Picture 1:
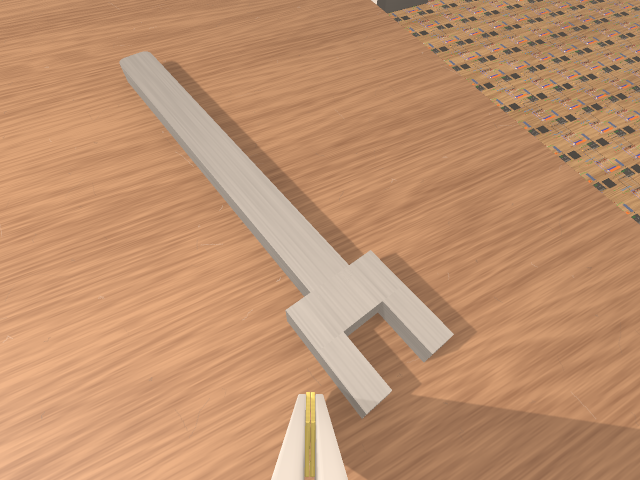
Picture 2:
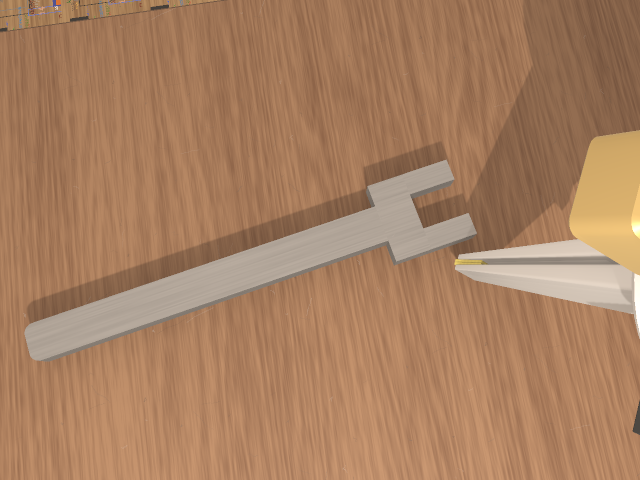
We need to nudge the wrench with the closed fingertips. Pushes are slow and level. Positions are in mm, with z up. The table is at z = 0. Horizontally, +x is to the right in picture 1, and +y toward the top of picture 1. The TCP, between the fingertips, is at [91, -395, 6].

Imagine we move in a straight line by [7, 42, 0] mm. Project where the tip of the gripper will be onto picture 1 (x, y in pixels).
[329, 297]

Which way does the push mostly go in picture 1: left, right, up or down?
up

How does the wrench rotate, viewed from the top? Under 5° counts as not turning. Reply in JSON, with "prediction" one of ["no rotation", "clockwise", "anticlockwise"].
{"prediction": "anticlockwise"}
